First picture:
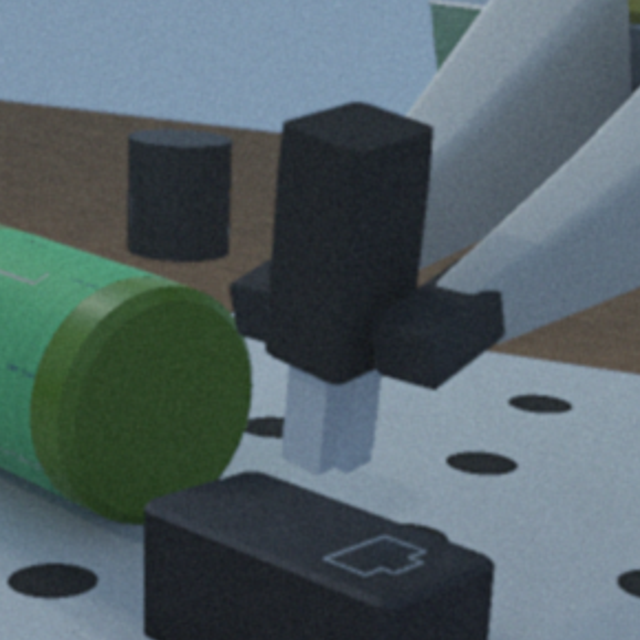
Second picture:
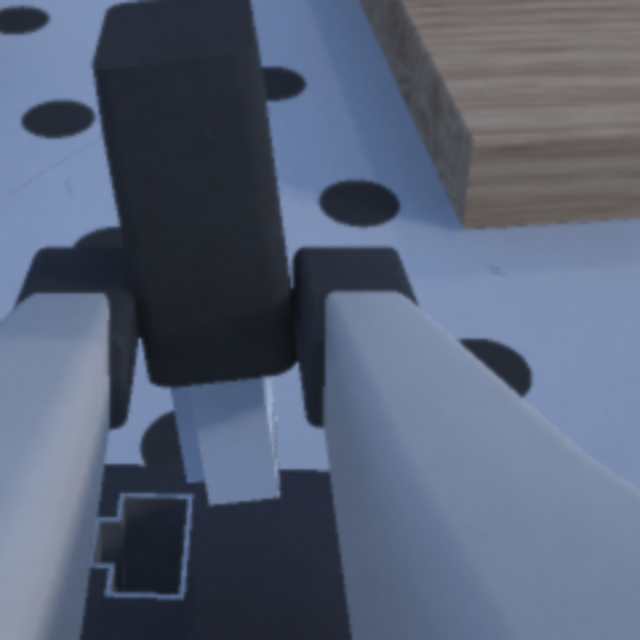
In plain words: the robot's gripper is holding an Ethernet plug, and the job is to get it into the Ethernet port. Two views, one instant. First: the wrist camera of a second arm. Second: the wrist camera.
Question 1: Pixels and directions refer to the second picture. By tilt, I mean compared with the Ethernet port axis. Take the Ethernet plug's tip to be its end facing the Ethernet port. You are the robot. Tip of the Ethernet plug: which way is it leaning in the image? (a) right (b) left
a
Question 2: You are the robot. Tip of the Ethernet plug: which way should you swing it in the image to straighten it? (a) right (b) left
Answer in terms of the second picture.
b
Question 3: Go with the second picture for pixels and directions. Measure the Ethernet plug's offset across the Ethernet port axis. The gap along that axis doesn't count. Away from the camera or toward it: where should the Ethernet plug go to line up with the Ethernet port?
Away from it
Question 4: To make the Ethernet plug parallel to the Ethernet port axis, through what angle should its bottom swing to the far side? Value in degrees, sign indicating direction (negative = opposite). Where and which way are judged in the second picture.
7
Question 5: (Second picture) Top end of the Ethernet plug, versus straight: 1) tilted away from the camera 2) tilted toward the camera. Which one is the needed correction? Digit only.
2
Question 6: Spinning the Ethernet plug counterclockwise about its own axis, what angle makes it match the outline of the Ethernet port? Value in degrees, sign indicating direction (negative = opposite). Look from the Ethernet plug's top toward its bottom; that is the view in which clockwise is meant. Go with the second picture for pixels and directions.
-3
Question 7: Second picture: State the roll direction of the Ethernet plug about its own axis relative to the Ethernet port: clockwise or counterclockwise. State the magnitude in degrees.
counterclockwise, 3°
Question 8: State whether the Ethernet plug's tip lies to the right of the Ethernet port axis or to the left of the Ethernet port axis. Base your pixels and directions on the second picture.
right
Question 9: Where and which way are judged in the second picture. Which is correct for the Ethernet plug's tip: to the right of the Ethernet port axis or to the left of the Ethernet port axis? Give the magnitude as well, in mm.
right, 9.4 mm
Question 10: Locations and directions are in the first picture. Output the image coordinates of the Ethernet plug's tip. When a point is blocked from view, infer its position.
(328, 453)
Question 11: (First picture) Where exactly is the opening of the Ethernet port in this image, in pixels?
(375, 555)
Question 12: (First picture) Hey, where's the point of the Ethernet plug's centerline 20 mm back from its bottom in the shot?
(340, 319)
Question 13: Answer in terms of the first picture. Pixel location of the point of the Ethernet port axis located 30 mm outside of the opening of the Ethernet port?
(388, 340)
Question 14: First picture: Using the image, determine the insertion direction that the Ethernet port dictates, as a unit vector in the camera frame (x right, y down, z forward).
[-0.06, 0.93, 0.36]
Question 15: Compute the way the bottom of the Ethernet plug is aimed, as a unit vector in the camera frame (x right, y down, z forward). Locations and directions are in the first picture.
[-0.10, 0.85, 0.52]
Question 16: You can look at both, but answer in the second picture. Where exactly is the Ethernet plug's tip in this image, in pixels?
(244, 460)
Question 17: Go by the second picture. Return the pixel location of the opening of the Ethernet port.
(150, 543)
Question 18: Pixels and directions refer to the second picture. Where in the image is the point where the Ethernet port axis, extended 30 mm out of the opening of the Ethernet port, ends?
(143, 314)
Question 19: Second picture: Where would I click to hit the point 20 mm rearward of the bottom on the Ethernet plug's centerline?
(216, 286)
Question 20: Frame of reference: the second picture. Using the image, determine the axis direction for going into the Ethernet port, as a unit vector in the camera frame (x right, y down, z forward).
[-0.02, 0.89, 0.45]
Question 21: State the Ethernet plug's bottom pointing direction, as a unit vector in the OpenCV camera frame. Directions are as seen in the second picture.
[0.13, 0.93, 0.35]
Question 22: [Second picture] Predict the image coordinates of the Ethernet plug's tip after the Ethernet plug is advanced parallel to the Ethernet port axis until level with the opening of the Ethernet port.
(242, 546)
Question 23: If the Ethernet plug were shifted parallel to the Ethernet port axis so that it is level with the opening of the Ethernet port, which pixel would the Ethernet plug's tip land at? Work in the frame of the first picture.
(323, 535)
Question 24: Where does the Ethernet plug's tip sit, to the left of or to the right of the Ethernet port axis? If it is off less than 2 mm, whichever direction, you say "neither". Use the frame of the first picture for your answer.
left
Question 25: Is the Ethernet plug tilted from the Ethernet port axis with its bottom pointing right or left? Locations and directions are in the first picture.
left
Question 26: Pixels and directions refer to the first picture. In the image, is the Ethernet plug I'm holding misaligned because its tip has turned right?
No
